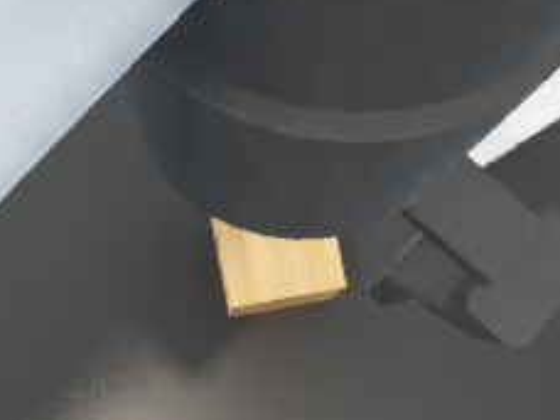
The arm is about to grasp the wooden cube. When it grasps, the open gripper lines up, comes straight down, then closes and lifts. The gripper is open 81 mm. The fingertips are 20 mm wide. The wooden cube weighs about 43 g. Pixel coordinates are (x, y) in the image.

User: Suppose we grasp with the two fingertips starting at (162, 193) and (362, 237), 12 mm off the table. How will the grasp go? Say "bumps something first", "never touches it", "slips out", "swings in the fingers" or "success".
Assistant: success
